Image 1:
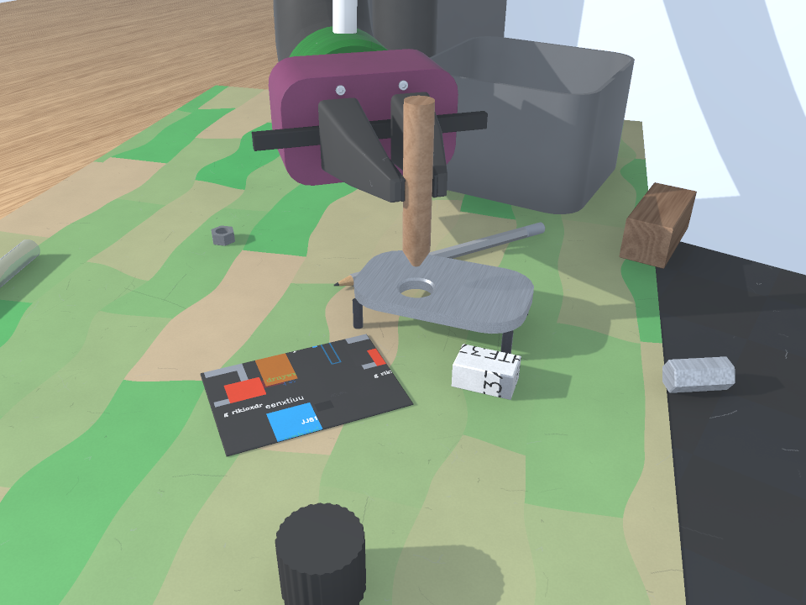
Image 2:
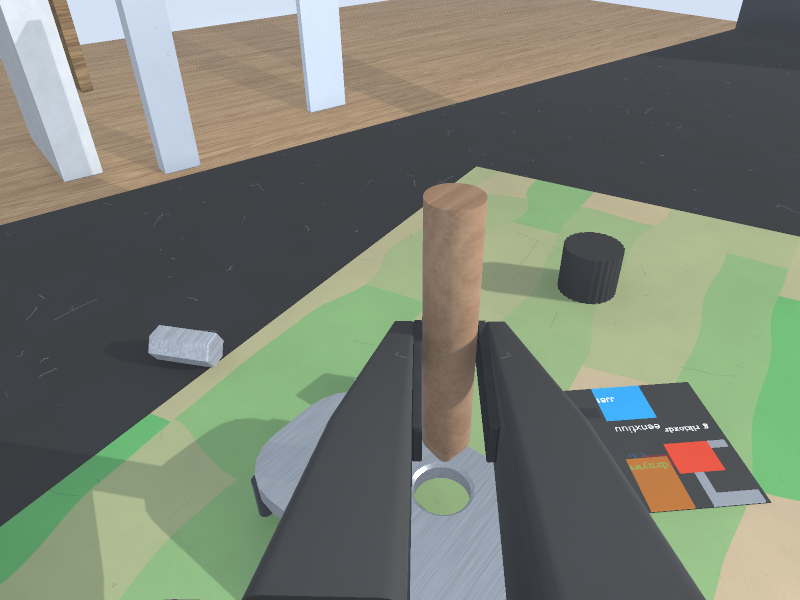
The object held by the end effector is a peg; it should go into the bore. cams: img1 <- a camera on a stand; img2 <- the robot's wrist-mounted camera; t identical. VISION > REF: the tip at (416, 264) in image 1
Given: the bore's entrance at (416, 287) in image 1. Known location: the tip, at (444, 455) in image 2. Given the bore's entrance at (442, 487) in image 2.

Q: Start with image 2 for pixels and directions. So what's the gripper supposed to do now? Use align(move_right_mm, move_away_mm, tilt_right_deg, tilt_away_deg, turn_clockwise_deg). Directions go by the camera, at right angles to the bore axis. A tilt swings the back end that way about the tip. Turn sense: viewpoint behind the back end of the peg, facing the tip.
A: align(-0.5, -0.6, 0, 0, 0)
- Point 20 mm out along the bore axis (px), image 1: (417, 251)
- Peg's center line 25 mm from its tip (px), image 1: (417, 217)
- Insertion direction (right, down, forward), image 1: [-0.01, 0.84, 0.54]
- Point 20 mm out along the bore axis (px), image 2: (443, 441)
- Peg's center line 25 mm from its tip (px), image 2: (447, 390)
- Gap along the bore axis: 13.5 mm
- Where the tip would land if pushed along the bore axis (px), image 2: (443, 486)
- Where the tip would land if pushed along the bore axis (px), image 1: (415, 288)
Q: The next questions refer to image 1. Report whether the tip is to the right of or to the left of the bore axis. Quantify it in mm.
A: 0.3 mm left
